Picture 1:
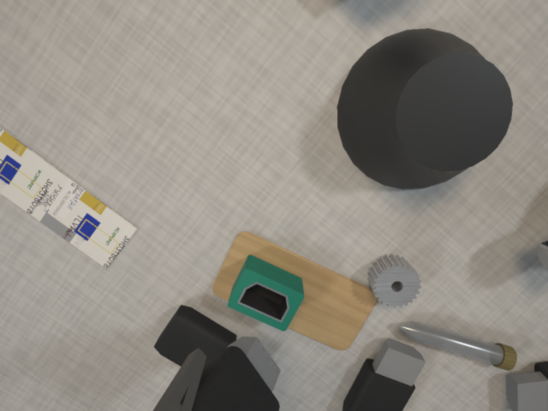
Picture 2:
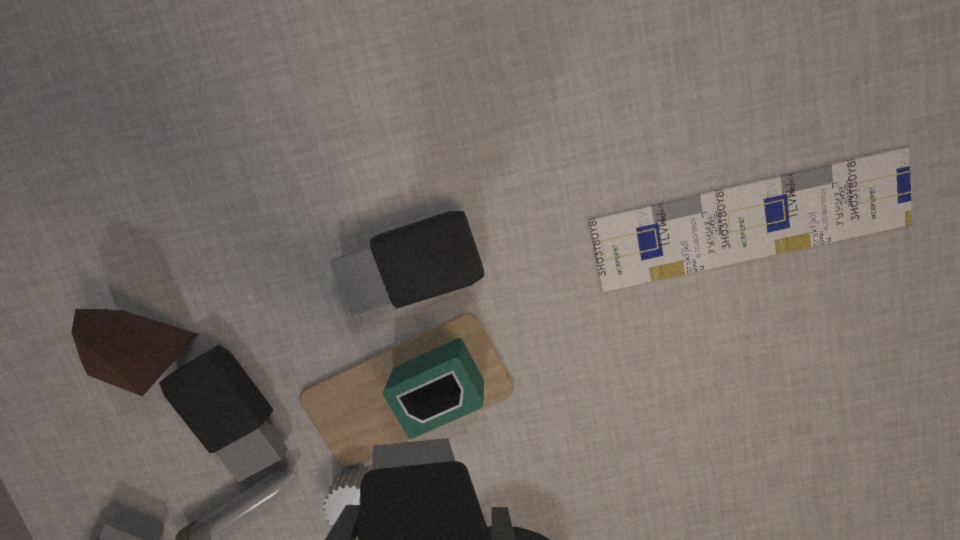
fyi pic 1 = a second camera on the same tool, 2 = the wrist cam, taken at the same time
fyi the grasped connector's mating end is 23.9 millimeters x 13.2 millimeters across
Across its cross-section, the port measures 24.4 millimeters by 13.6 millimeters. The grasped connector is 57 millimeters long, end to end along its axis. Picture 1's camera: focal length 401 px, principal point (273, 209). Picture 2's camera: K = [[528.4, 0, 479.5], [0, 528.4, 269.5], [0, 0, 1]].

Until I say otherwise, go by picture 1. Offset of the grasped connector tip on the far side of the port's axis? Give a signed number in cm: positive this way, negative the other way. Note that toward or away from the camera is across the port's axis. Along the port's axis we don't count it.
0.4
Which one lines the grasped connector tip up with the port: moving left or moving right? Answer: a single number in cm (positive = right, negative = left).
0.1
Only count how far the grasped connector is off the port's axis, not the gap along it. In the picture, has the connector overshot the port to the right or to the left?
It has overshot to the left.
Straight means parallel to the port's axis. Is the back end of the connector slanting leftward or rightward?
It slants leftward.
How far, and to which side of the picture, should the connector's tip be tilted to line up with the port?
13° to the left
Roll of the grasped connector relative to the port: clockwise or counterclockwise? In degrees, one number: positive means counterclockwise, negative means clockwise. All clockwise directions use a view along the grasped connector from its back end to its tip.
-27
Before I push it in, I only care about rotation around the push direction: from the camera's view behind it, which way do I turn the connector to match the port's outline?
Counterclockwise
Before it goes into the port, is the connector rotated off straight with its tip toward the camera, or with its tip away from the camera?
It's rotated with its tip away from the camera.
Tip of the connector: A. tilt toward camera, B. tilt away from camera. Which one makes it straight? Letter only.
A
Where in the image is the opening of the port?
(265, 300)
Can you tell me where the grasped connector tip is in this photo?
(257, 360)
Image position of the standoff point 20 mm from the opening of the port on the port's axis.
(264, 320)
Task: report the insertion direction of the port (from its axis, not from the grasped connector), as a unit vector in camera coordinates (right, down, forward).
[0.02, -0.25, 0.97]
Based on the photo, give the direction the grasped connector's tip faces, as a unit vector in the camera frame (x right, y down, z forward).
[0.24, -0.14, 0.96]
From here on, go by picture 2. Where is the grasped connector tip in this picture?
(411, 460)
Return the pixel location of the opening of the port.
(433, 399)
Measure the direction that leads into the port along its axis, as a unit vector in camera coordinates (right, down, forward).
[0.02, -0.25, 0.97]
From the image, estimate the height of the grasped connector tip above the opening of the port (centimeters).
4.7 cm
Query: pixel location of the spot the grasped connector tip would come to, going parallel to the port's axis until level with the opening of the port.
(428, 391)
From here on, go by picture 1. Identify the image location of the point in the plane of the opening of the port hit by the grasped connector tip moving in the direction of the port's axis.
(262, 306)
